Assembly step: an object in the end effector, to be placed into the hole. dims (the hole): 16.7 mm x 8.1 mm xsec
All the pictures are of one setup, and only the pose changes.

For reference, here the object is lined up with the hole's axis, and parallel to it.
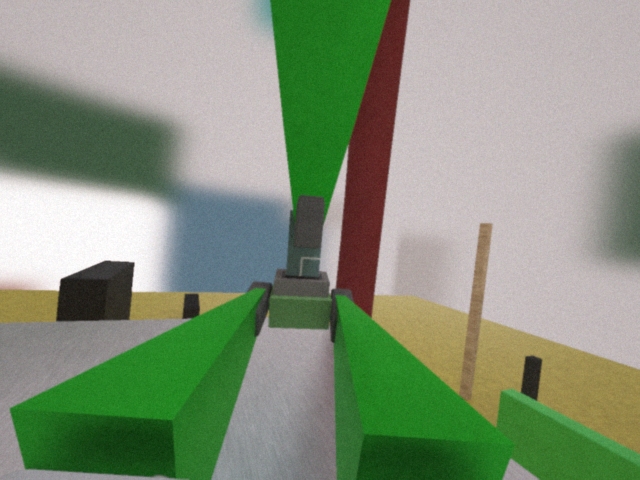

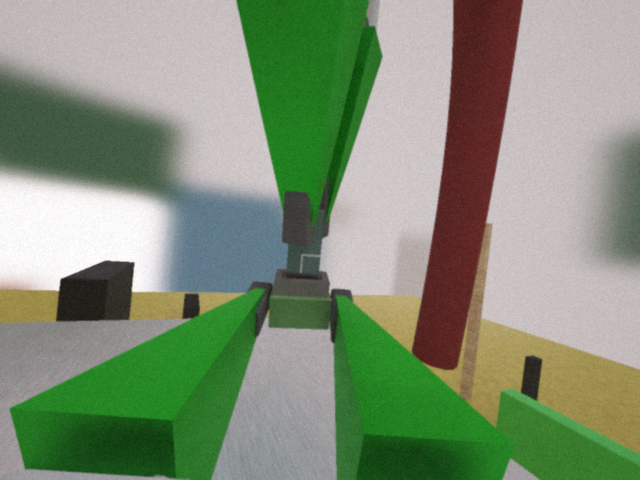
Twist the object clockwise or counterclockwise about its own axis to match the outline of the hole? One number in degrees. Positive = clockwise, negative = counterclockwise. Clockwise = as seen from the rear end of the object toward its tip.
0

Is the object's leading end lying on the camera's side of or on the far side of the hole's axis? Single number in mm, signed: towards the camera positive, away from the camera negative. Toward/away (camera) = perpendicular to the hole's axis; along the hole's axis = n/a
0

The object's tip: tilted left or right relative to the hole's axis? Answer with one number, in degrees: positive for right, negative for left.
0

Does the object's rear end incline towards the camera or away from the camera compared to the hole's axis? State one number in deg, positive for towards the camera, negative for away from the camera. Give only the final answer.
0
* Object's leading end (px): (302, 271)
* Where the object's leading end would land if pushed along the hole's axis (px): (302, 275)
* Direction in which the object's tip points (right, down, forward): [-0.09, 0.98, 0.19]

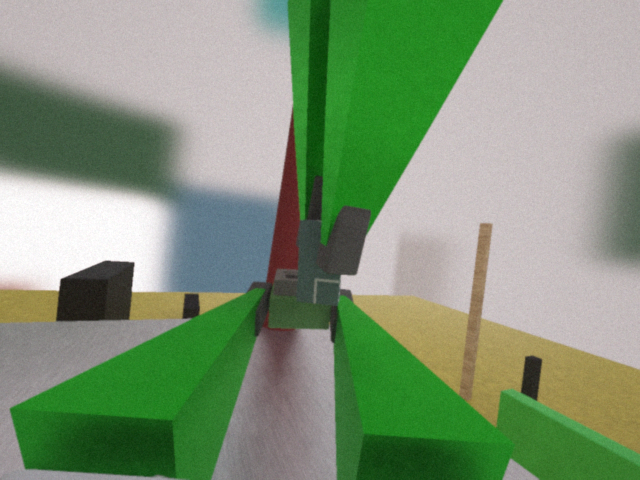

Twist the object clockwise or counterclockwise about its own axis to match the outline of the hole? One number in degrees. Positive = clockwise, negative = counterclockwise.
-14

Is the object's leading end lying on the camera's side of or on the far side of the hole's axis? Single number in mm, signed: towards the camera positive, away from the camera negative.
+31

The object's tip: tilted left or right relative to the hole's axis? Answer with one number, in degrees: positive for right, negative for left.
+2

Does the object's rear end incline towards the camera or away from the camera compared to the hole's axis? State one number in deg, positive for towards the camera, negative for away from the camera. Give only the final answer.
-4
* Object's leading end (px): (318, 300)
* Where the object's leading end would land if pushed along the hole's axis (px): (318, 302)
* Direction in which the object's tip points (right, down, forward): [-0.06, 0.99, 0.13]

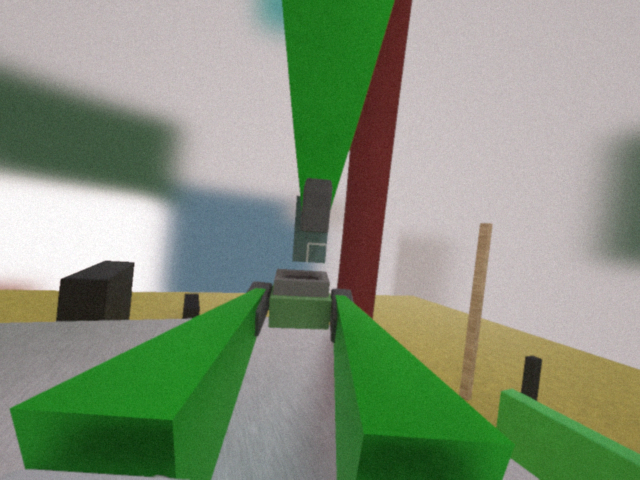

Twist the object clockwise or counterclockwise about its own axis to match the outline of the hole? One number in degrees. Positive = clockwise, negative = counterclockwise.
0

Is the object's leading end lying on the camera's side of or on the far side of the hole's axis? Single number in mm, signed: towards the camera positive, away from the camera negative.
0

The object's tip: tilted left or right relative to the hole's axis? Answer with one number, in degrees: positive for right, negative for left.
0

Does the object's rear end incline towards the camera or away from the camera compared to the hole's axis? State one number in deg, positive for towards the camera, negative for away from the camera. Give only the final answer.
0
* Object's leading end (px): (308, 260)
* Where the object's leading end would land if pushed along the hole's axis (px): (307, 275)
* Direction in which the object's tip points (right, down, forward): [-0.09, 0.98, 0.20]

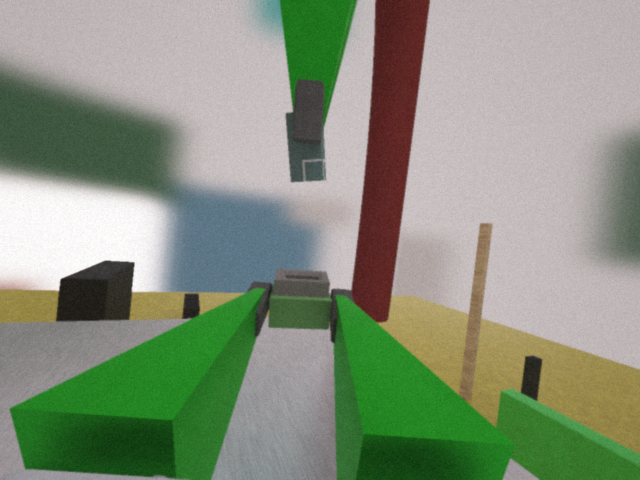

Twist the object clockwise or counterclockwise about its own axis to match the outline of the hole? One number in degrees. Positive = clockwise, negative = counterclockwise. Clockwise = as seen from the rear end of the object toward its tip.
-19

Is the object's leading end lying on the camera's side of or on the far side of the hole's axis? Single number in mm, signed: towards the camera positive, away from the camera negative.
-5

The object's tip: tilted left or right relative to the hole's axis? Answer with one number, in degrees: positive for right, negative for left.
+8

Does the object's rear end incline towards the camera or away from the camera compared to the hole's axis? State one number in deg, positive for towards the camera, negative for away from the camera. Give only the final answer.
0
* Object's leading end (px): (308, 181)
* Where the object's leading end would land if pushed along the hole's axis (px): (301, 272)
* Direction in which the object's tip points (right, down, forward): [0.05, 0.98, 0.21]

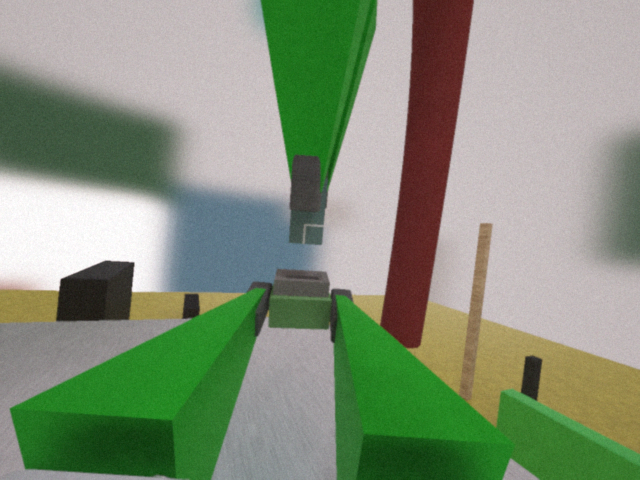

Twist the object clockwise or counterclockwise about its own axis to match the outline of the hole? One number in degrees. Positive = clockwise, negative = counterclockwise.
0

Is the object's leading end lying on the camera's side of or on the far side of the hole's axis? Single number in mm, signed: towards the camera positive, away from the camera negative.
0

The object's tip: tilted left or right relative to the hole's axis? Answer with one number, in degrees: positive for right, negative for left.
0

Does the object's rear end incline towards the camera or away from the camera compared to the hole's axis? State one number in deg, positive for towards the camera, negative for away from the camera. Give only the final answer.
0
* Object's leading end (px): (305, 242)
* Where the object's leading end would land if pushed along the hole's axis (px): (302, 275)
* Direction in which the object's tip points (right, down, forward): [-0.09, 0.98, 0.20]

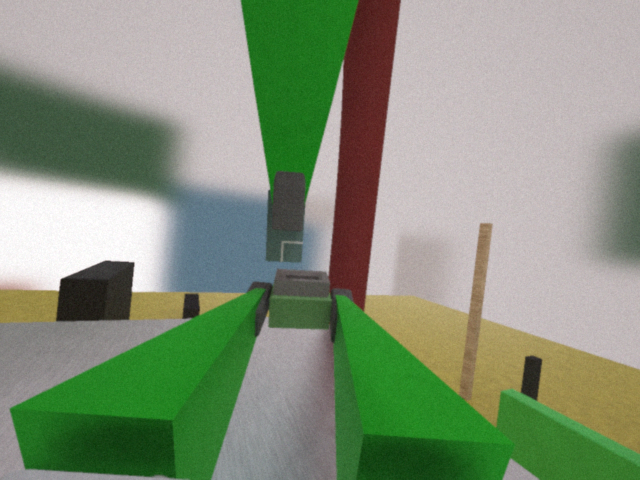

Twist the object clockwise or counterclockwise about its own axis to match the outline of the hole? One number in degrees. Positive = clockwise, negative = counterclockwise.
+1

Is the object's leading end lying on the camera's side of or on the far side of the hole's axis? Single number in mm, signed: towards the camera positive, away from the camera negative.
+9

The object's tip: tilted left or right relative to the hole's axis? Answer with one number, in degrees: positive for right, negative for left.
+1

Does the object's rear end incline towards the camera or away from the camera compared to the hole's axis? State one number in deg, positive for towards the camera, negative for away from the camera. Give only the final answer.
+3
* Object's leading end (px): (283, 259)
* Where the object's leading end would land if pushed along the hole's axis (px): (282, 280)
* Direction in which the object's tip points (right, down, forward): [-0.08, 0.97, 0.24]

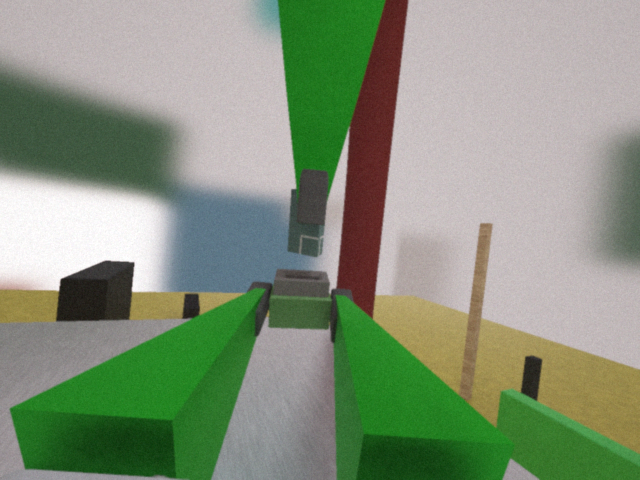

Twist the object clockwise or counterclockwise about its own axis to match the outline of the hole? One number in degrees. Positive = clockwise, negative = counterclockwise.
-26

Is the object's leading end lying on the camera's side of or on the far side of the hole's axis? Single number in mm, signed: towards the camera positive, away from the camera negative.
-3

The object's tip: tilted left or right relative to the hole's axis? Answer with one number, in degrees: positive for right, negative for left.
0

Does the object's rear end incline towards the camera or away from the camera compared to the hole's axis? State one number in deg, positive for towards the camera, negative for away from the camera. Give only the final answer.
+3
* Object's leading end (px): (304, 252)
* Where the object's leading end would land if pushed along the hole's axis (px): (303, 273)
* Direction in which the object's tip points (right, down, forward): [-0.09, 0.96, 0.25]
